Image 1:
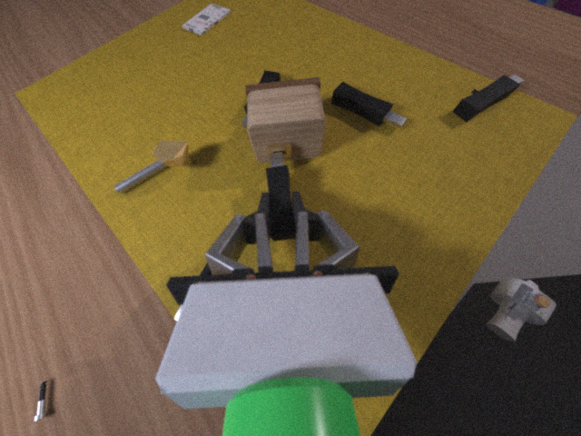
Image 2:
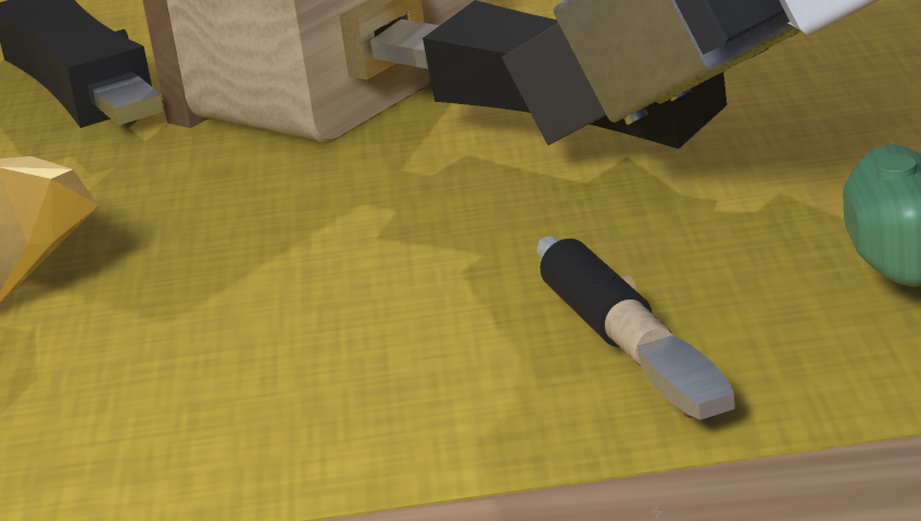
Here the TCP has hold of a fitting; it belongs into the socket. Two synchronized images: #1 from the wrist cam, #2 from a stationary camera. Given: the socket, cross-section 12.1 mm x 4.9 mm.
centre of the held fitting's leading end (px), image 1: (276, 154)
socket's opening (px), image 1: (279, 153)
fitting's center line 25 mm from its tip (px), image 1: (278, 176)
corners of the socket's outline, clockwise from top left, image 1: (273, 151), (285, 150), (286, 154), (273, 155)
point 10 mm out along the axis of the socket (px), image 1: (280, 161)
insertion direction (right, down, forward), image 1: [-0.07, -0.92, 0.38]
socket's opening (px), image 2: (393, 32)
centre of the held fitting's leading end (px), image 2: (386, 38)
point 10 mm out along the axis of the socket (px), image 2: (427, 38)
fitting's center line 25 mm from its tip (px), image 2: (474, 53)
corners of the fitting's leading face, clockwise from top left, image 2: (370, 40), (399, 19), (403, 36), (373, 57)
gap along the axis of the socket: 0.7 mm
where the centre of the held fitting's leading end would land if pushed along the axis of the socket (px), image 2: (384, 38)
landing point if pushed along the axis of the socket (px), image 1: (276, 153)
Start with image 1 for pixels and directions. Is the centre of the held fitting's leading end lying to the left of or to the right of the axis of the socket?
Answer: left
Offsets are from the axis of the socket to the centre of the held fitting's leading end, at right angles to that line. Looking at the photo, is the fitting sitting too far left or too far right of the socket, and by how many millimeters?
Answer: Too far left, 3.3 mm
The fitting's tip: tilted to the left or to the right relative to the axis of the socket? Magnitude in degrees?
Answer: 1° left
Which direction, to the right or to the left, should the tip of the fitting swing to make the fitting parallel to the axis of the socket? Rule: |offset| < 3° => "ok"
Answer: ok
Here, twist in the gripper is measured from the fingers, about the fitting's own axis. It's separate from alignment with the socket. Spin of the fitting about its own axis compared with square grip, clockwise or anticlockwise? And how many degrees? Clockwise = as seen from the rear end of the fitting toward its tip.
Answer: 9° anticlockwise
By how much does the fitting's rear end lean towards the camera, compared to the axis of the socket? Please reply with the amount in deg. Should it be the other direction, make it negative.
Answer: -1
